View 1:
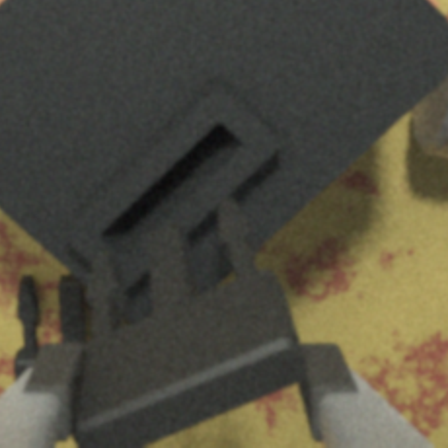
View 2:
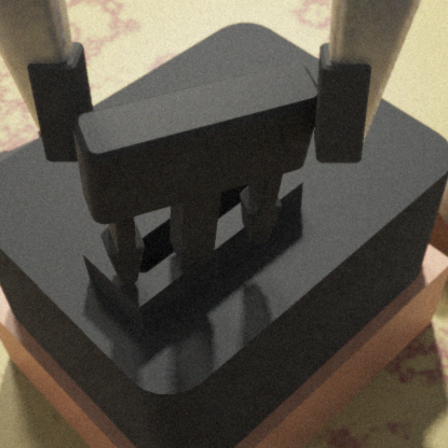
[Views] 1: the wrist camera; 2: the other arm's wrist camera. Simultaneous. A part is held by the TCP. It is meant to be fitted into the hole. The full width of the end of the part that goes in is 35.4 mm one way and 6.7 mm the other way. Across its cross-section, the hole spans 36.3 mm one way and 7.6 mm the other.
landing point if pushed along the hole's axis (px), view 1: (168, 234)
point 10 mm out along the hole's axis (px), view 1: (169, 212)
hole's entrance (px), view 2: (196, 216)
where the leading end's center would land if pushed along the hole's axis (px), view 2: (191, 253)
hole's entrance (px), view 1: (170, 191)
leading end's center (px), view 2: (191, 249)

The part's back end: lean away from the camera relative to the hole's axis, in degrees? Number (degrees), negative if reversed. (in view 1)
7

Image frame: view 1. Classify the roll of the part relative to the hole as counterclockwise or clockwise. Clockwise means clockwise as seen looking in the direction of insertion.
clockwise
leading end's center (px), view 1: (168, 238)
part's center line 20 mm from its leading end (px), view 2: (195, 196)

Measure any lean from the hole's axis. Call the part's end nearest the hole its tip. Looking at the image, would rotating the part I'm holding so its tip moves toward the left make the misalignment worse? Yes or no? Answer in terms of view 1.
Yes

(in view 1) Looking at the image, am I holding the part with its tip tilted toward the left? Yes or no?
Yes

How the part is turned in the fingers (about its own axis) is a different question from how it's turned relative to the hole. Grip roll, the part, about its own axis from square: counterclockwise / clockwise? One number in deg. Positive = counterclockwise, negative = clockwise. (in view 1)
23
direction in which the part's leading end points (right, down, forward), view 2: [-0.09, 0.49, 0.86]

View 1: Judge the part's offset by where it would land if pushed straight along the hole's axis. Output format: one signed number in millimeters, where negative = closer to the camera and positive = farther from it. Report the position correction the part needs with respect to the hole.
-10
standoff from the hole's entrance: 1 mm
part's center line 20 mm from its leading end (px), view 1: (176, 301)
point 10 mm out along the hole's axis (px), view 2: (193, 185)
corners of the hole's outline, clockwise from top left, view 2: (119, 254), (244, 163), (268, 181), (142, 275)
